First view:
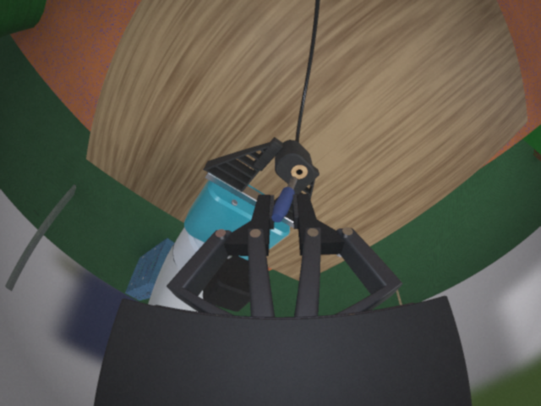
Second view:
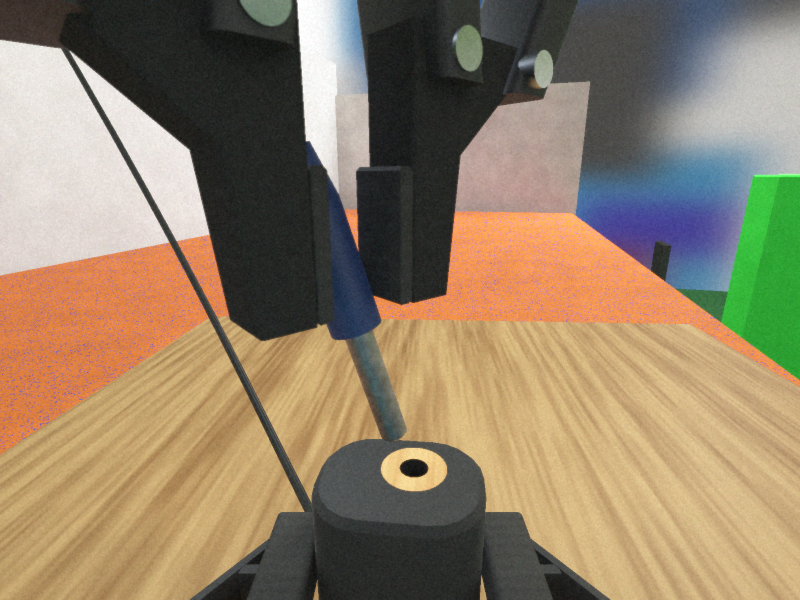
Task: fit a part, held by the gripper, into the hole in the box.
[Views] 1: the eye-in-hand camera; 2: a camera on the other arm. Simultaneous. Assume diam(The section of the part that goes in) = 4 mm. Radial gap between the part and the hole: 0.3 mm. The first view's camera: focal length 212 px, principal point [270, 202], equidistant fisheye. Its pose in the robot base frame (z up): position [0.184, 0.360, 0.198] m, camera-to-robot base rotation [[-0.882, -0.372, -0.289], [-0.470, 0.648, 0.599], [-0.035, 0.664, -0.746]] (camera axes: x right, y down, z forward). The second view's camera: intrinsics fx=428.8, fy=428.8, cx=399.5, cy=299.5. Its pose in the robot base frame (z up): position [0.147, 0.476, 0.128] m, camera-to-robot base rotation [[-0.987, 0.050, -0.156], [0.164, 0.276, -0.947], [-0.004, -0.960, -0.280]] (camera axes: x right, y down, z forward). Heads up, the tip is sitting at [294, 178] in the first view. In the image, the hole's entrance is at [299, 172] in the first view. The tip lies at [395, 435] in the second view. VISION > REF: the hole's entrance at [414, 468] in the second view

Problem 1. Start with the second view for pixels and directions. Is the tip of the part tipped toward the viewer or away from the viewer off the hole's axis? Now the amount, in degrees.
away, 2 degrees

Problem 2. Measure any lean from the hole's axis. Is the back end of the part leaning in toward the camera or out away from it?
toward

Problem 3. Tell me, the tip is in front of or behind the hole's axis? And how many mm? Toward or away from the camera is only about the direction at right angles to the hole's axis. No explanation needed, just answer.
in front, 2.5 mm

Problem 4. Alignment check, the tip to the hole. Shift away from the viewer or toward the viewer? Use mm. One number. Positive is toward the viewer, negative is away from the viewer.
-2.5

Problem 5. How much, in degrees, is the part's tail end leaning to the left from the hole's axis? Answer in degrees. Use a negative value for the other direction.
17

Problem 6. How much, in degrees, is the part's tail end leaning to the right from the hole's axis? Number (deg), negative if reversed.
-17
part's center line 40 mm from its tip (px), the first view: [278, 215]
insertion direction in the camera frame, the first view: [0.03, -0.67, 0.75]
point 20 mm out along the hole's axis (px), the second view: [415, 351]
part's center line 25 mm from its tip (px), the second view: [339, 280]
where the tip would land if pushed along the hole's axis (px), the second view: [395, 478]
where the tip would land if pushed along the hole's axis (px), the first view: [293, 172]
